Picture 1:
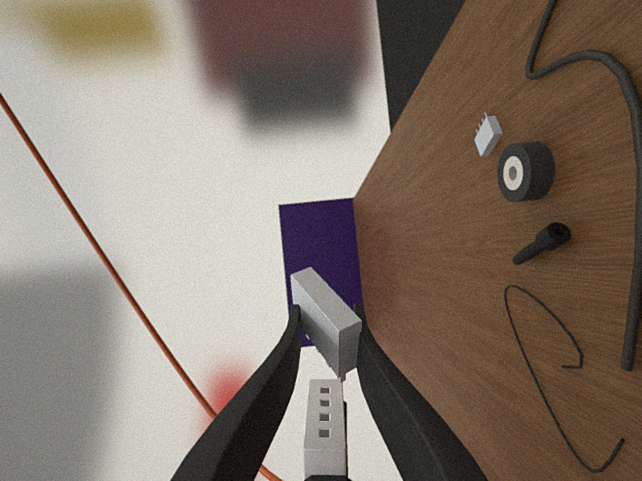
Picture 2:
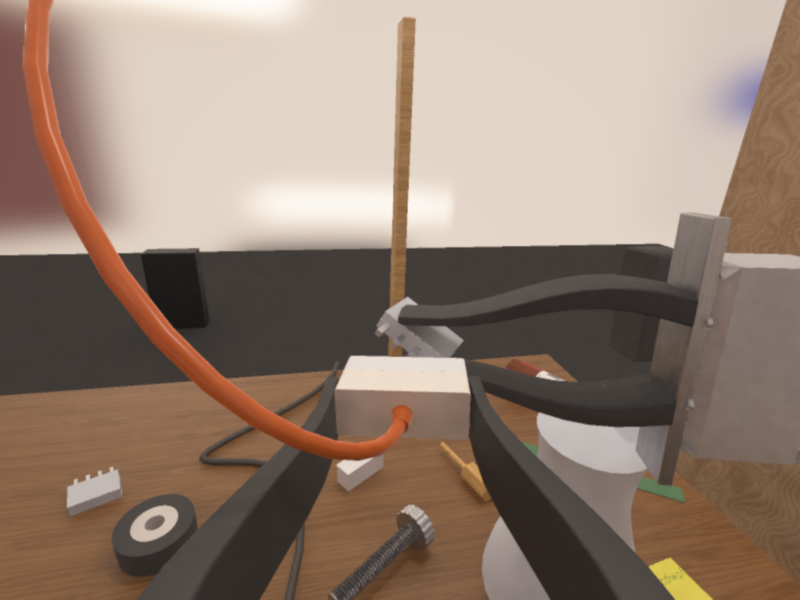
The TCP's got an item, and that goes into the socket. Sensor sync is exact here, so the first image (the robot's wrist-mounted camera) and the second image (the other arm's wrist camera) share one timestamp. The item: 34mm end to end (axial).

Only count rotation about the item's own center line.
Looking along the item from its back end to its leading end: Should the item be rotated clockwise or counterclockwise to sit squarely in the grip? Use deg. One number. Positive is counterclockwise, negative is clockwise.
-32
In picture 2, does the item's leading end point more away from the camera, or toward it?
Toward
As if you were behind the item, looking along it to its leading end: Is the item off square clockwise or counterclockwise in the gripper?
Counterclockwise
